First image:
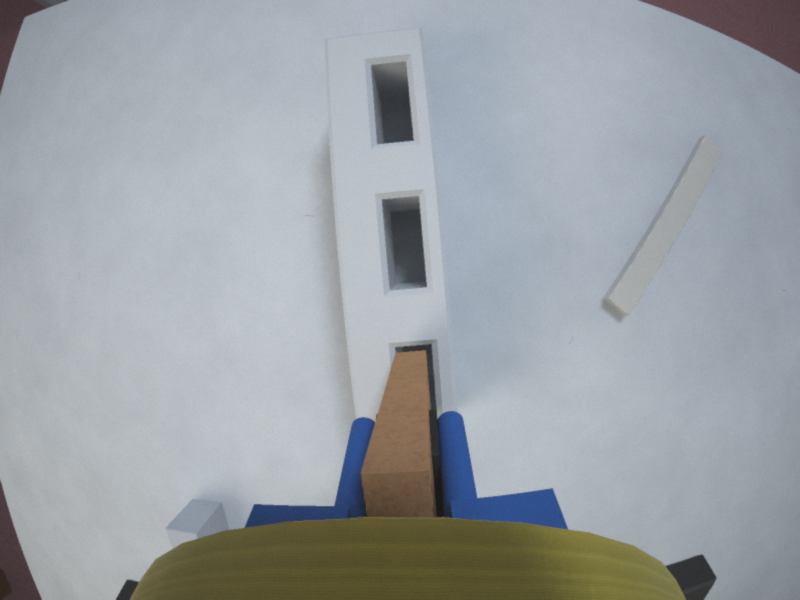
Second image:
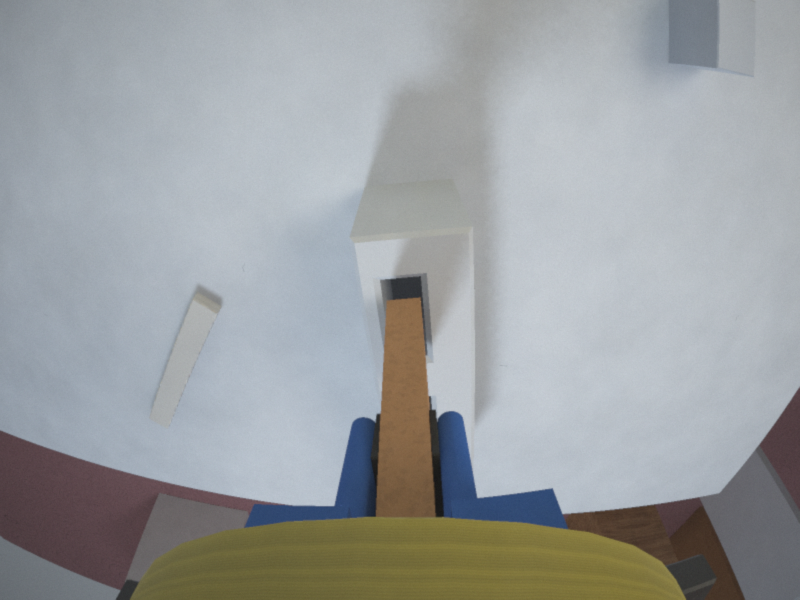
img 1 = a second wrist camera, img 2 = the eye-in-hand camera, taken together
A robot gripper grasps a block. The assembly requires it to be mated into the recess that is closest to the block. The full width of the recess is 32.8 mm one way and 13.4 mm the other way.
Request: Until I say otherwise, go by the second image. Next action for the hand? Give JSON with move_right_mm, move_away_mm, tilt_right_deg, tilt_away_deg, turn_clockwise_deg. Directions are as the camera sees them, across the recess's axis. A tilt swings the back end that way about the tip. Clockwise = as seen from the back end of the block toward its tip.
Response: {"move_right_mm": -0.9, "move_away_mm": -1.2, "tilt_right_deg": 0, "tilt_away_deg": 0, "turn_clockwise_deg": 0}
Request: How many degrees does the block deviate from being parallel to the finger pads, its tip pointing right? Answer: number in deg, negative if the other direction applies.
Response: -0.1
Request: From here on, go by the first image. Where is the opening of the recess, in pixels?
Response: (417, 390)
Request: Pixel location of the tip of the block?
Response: (414, 393)
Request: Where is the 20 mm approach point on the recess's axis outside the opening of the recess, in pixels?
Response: (416, 408)
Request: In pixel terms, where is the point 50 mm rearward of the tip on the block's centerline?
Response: (410, 456)
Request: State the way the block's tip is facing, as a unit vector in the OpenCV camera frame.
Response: [0.03, -0.10, 0.99]
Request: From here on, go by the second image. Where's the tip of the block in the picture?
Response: (408, 337)
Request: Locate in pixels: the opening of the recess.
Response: (405, 323)
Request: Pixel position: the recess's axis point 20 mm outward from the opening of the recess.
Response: (405, 359)
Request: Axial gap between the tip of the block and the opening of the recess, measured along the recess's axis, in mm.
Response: 7.0 mm
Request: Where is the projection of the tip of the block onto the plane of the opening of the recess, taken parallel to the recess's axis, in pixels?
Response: (407, 325)
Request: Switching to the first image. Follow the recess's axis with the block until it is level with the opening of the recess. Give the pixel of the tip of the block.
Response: (414, 387)
